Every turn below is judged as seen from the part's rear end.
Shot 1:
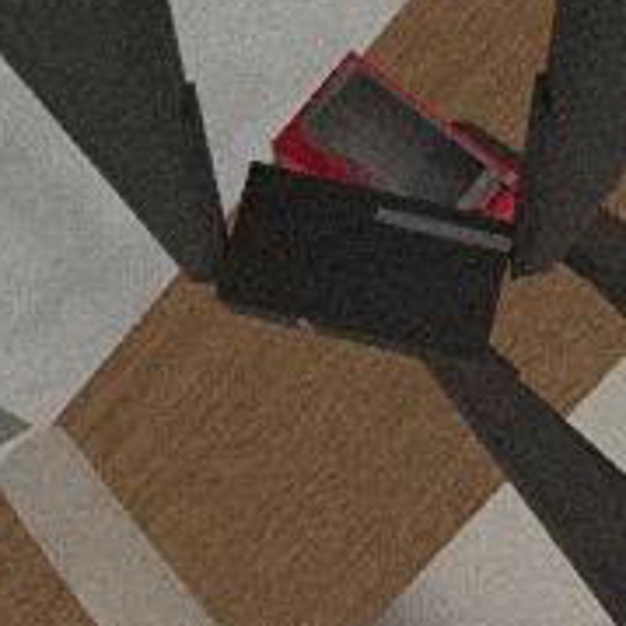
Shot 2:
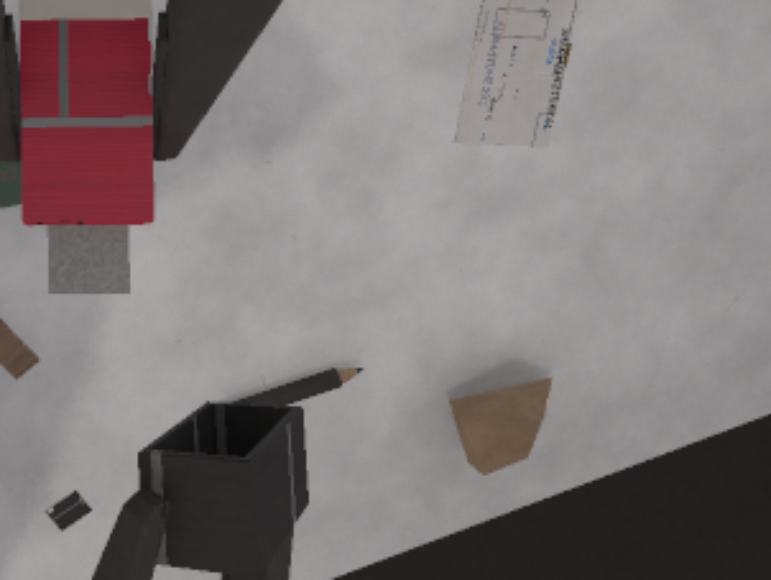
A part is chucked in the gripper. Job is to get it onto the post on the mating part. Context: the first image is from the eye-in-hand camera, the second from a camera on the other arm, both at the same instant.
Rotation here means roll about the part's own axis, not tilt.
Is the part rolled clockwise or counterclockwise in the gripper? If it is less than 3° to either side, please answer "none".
clockwise
